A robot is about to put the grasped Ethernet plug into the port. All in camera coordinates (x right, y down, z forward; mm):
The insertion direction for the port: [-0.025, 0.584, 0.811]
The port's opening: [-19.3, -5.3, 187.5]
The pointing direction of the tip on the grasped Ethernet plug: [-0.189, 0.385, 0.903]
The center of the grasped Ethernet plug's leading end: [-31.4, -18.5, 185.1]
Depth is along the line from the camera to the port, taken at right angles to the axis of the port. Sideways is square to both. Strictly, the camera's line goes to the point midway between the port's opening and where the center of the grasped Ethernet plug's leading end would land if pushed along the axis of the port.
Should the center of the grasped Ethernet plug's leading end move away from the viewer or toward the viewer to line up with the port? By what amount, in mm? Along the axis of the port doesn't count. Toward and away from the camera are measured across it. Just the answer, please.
11 mm toward
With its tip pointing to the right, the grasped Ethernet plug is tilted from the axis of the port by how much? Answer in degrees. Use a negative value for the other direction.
-7.1
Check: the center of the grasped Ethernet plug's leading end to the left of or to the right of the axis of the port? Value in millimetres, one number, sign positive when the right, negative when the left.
-11
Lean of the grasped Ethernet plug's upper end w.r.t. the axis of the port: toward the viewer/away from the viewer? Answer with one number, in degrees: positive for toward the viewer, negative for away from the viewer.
+14.1
